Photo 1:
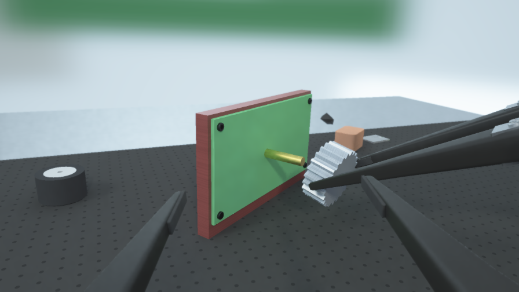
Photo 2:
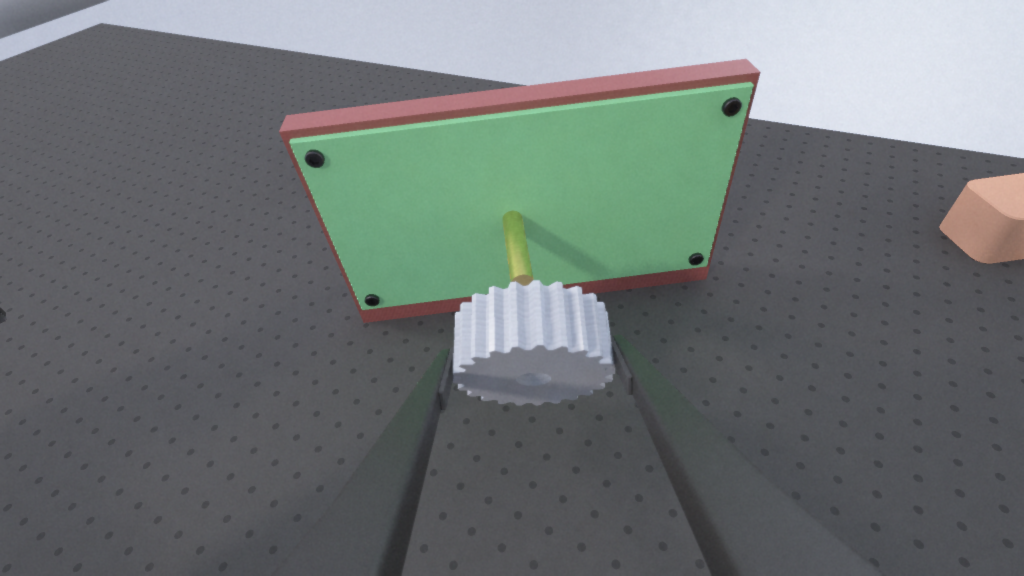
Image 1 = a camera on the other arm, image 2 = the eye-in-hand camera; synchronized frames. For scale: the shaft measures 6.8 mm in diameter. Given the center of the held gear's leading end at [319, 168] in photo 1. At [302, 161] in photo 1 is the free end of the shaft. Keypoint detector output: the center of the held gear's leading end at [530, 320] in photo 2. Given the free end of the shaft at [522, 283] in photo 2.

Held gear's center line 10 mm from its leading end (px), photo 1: [331, 174]
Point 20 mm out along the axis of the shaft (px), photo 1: [328, 167]
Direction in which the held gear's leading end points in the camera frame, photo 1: [-0.75, -0.43, 0.51]
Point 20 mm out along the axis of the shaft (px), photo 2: [530, 335]
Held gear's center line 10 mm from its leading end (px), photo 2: [532, 353]
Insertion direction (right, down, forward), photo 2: [-0.10, -0.71, 0.70]
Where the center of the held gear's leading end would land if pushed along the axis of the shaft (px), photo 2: [525, 287]
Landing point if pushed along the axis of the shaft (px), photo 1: [303, 163]
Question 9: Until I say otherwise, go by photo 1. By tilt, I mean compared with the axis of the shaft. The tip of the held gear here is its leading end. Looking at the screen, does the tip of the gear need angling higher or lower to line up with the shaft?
Lower
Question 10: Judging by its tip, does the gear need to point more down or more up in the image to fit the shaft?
down
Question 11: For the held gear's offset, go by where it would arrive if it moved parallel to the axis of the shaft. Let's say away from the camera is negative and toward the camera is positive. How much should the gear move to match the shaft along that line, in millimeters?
+1.4 mm
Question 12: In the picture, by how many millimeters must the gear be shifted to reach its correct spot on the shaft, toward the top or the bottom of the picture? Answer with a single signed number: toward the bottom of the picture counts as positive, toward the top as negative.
-1.5 mm
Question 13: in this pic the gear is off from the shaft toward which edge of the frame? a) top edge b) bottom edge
b
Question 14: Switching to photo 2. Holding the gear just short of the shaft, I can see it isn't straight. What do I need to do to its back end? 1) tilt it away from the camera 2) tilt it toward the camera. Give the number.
2
